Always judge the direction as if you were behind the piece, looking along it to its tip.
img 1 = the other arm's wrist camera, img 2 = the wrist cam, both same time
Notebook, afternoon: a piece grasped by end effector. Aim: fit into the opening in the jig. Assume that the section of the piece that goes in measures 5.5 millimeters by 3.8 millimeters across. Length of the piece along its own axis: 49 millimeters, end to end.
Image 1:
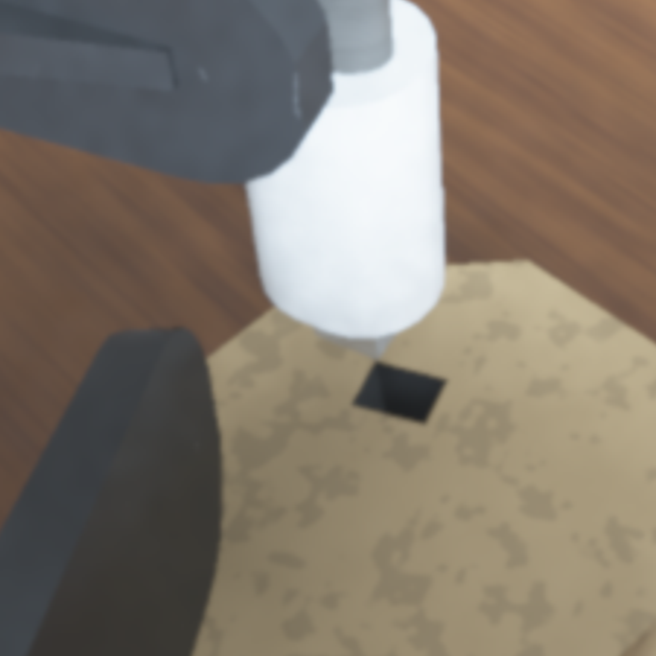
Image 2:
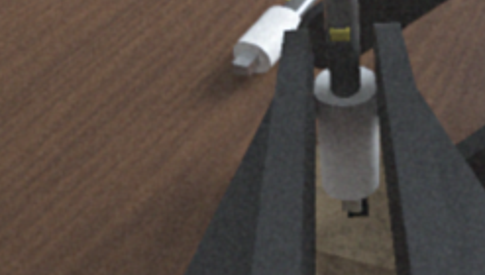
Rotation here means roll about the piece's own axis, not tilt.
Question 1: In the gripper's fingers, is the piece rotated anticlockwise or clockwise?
clockwise
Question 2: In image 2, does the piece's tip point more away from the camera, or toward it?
away
